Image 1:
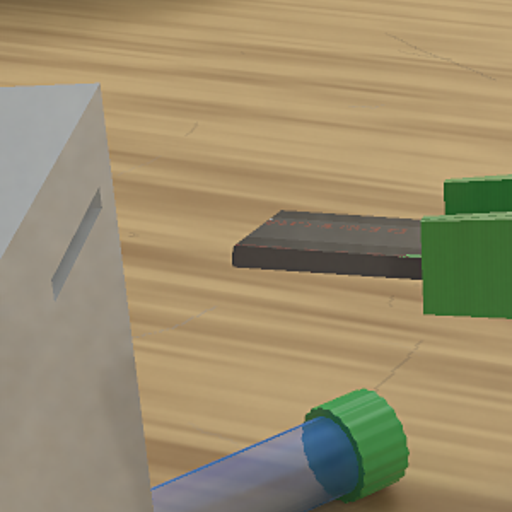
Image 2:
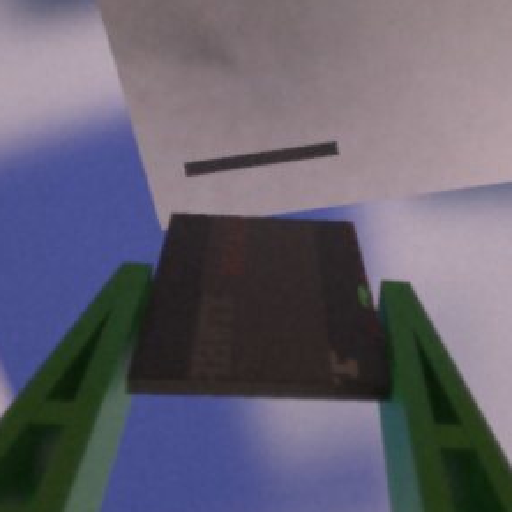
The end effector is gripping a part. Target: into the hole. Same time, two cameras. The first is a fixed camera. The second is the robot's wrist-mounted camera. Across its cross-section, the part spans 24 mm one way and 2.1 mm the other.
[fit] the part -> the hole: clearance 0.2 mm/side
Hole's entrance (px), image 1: (77, 242)
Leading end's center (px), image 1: (256, 237)
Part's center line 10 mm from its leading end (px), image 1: (356, 244)
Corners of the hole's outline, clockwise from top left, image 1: (99, 186), (102, 207), (54, 303), (51, 279)
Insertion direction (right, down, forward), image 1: [-1.00, 0.04, 0.05]
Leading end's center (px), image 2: (263, 223)
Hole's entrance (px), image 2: (260, 159)
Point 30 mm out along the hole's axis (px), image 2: (247, 279)
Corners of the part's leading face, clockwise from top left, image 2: (172, 211), (353, 220), (351, 234), (171, 226)
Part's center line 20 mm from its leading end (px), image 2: (262, 311)
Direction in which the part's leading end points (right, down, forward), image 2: [-0.06, -0.30, 0.95]
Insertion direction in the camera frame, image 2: [-0.01, -0.39, 0.92]
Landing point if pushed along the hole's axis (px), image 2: (268, 159)
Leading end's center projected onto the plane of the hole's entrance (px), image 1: (75, 244)
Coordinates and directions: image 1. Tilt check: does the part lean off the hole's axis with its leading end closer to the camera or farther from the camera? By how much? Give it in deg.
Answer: 1.5 degrees farther
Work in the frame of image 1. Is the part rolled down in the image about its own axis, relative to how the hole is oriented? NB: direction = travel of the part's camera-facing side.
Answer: No
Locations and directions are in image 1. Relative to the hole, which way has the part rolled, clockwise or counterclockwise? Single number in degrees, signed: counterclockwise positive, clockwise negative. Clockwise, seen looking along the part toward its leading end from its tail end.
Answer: -14.0
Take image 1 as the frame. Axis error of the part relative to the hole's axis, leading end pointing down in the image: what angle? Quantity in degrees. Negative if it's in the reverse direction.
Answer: -6.1
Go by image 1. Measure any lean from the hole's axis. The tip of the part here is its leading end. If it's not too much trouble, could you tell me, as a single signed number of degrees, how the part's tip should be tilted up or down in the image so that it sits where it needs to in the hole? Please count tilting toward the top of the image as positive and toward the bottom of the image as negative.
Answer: -6.1°
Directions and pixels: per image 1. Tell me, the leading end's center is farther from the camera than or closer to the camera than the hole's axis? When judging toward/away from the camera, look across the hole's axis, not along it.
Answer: Closer
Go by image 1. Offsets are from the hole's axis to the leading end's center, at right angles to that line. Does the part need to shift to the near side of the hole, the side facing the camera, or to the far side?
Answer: far
